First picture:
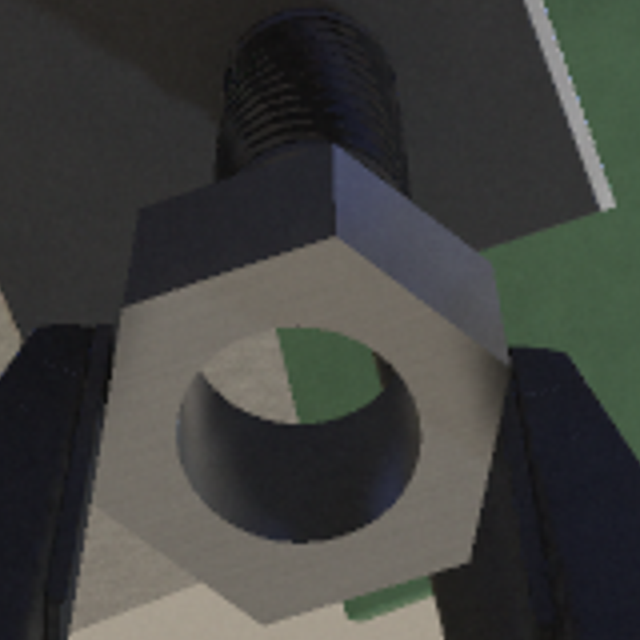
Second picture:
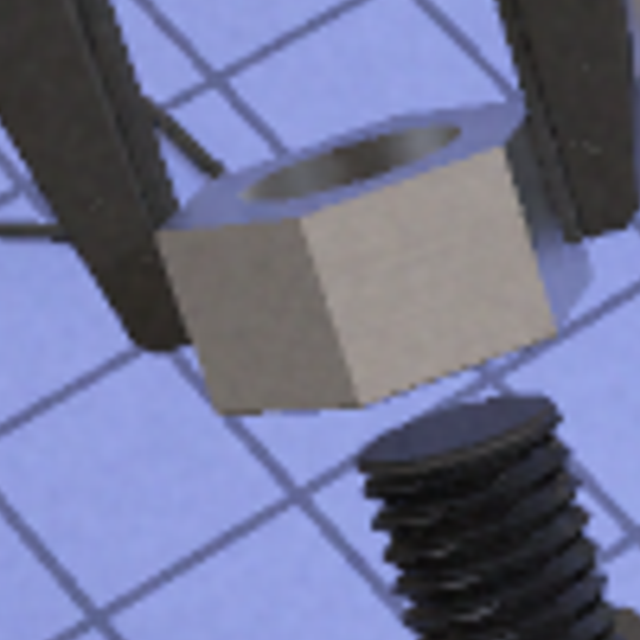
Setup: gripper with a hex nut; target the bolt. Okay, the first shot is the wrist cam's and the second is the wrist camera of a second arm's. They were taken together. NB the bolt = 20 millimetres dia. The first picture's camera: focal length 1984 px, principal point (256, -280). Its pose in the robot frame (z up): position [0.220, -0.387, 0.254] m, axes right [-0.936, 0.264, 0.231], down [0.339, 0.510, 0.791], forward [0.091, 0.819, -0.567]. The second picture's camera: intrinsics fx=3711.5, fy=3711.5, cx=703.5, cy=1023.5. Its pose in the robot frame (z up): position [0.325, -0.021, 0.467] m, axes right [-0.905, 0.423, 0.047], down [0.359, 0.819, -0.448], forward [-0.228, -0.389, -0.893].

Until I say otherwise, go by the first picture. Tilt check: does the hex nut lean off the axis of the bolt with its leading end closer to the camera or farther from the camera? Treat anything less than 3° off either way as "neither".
neither
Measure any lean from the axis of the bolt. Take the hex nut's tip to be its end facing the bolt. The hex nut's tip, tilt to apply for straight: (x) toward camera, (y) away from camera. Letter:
y
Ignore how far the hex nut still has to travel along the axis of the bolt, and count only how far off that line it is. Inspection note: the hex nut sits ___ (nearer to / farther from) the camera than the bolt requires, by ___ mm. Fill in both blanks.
Farther from, 4.1 mm
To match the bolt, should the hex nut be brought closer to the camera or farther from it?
Closer
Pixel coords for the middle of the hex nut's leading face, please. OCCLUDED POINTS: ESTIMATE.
(299, 325)
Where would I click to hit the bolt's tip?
(312, 238)
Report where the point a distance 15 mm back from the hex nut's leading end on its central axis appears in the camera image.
(298, 422)
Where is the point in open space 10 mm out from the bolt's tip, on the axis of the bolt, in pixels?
(313, 290)
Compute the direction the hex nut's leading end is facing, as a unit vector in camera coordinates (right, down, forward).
[0.02, -0.24, 0.97]
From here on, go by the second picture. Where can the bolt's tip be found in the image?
(453, 427)
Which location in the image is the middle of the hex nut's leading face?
(408, 347)
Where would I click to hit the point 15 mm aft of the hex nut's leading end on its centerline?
(357, 185)
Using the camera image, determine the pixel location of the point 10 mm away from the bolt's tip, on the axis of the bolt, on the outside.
(421, 321)
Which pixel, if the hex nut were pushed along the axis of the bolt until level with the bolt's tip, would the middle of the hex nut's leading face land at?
(436, 441)
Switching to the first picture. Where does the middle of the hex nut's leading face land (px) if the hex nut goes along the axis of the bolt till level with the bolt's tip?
(298, 278)
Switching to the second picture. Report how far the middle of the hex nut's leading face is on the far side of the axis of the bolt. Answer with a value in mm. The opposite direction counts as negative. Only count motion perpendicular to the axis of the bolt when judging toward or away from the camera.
-3.9
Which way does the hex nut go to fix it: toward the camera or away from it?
Away from the camera, 3.9 mm.
